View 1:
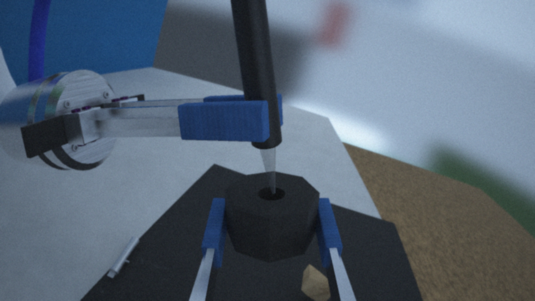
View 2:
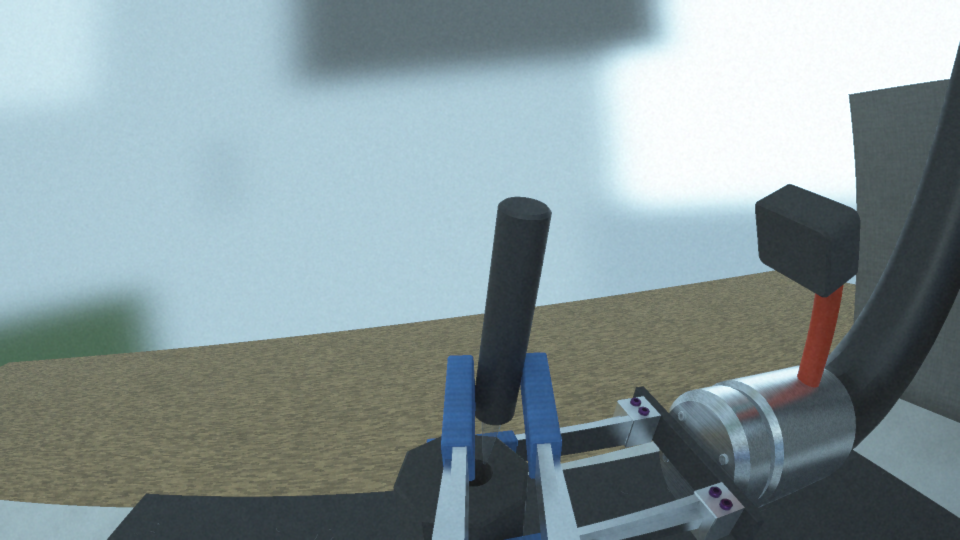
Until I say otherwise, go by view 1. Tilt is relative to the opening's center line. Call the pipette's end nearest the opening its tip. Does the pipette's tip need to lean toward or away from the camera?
It needs to lean toward the camera.

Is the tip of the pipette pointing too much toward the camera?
No

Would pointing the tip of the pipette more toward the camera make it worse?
No

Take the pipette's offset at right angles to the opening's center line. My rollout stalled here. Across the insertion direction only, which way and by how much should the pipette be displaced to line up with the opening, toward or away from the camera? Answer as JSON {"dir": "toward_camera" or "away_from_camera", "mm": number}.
{"dir": "away_from_camera", "mm": 4.7}

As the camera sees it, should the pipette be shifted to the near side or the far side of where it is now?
the far side

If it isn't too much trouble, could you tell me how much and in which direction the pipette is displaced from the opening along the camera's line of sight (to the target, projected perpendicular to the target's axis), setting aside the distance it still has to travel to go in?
4.7 mm toward the camera

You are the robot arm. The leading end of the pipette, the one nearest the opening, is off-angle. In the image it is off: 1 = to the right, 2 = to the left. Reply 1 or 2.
1

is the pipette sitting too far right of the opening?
yes

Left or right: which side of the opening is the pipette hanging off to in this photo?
right
